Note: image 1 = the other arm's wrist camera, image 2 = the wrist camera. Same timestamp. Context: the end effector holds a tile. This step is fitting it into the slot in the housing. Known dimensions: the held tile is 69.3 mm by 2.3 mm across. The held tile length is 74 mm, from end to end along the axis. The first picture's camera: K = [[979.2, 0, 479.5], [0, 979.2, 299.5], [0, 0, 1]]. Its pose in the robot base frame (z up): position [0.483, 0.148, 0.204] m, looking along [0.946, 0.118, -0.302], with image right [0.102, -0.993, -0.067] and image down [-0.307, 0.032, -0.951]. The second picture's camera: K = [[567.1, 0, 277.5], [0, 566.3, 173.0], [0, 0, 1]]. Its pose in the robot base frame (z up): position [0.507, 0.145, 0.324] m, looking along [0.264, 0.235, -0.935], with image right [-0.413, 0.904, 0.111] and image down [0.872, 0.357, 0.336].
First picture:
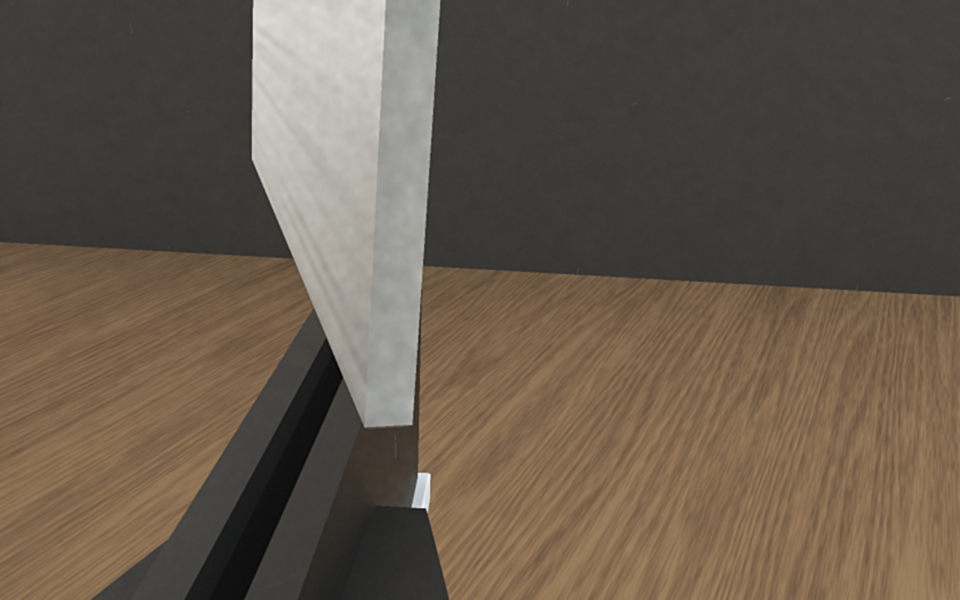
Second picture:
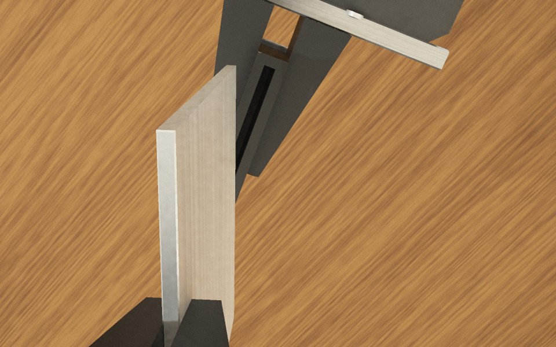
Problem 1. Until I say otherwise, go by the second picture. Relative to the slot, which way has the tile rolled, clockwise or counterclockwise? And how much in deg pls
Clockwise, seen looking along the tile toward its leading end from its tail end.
Counterclockwise, 19°
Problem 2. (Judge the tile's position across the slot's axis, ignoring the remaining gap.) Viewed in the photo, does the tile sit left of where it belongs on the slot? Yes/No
No
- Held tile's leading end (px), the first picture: (300, 241)
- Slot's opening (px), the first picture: (327, 370)
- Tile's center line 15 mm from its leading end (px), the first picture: (305, 49)
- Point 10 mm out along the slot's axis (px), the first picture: (326, 256)
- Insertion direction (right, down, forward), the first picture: [-0.04, 0.95, 0.32]
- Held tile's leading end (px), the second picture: (230, 199)
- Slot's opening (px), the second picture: (225, 185)
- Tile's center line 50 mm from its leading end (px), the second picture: (200, 292)
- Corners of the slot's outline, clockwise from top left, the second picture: (264, 65), (275, 69), (191, 291), (181, 288)
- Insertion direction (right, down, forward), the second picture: [-0.02, -0.29, 0.96]
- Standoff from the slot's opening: 11.4 mm
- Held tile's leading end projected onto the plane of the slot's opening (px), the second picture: (233, 185)
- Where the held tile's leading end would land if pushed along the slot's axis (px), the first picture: (302, 372)
